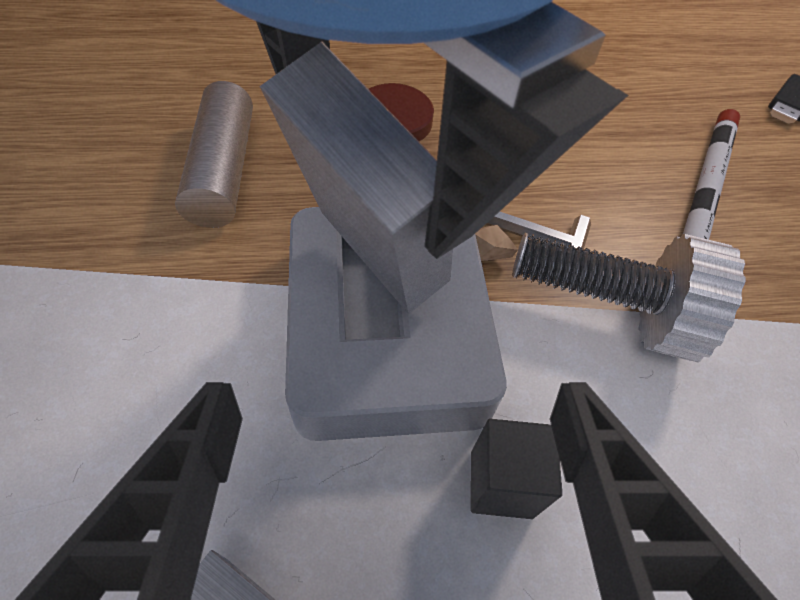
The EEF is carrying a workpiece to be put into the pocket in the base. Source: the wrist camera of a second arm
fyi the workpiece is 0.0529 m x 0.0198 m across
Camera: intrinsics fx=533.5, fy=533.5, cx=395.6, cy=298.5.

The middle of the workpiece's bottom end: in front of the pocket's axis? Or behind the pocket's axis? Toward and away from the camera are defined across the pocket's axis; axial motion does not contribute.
behind
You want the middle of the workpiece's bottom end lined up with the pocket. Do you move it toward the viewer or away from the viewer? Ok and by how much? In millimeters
toward, 3 mm
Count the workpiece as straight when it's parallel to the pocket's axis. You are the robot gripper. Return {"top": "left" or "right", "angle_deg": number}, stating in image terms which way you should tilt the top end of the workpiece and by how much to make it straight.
{"top": "right", "angle_deg": 6}
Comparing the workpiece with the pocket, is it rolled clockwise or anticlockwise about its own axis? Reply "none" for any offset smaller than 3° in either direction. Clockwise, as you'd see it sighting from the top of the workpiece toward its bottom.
anticlockwise
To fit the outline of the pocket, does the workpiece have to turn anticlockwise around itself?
no
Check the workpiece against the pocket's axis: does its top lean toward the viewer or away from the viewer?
toward
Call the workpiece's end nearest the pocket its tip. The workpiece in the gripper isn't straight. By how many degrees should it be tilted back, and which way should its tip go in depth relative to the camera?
18°, tip toward the camera
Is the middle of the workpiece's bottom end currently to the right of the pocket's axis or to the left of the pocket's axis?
right
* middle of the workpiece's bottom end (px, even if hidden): [384, 246]
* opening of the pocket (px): [370, 274]
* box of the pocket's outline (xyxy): [340, 221, 404, 337]
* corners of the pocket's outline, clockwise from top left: [340, 222], [392, 221], [404, 333], [344, 337]
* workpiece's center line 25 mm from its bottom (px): [377, 219]
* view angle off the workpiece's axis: 22°
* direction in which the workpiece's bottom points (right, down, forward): [0.07, 0.26, 0.96]
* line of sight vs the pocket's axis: 36°
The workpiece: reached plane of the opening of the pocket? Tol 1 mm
no
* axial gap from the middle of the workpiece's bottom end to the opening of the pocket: 14 mm
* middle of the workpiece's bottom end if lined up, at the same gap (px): [370, 253]
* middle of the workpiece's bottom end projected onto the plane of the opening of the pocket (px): [383, 267]
